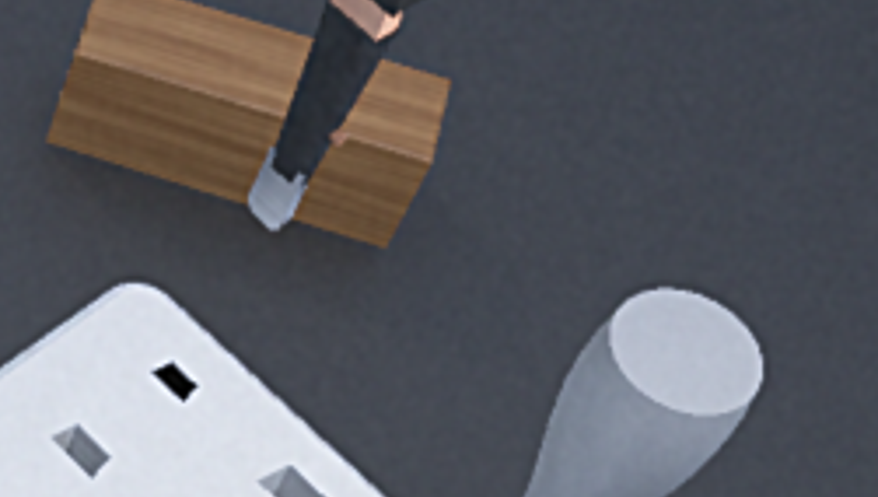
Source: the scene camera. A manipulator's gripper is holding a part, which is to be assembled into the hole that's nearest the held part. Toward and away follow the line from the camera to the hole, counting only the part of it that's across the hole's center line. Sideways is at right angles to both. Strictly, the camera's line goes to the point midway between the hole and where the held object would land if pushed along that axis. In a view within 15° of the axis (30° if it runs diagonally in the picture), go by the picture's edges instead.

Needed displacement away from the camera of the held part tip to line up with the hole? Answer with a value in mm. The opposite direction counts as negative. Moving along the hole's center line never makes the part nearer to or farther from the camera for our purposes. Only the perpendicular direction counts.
-6
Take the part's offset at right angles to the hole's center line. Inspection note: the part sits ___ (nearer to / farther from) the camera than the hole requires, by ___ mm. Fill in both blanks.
Farther from, 6 mm
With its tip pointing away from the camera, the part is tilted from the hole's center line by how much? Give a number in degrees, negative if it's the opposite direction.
-1
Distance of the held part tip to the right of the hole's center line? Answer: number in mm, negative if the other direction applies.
2
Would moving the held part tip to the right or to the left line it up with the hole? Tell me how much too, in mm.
Left, 2 mm
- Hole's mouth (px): (176, 380)
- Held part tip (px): (267, 217)
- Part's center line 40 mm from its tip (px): (351, 38)
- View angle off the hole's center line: 34 degrees
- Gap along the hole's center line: 37 mm
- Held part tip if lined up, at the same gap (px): (238, 245)
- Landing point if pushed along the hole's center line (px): (203, 353)
